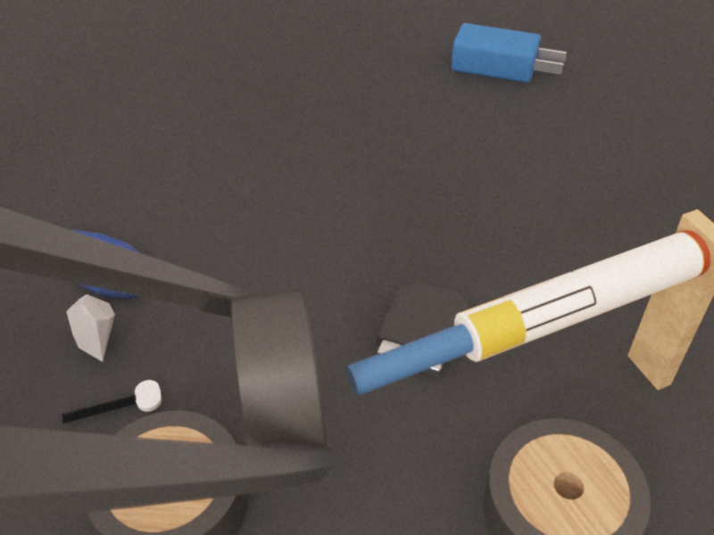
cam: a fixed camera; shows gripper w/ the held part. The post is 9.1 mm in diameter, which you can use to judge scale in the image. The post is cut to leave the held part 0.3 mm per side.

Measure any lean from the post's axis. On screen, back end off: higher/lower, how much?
Higher, 12°

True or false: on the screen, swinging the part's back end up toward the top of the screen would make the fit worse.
True

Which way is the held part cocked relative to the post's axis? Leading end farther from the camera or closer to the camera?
Closer

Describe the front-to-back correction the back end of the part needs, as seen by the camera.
Leaning toward the camera
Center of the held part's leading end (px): (314,376)
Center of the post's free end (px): (351,381)
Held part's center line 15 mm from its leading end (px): (261,384)
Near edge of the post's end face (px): (355,379)
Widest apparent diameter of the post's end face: 32 px
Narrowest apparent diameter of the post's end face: 7 px
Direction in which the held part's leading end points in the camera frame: [0.98, -0.13, 0.12]
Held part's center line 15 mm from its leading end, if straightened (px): (264,395)
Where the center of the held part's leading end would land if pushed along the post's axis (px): (345,365)
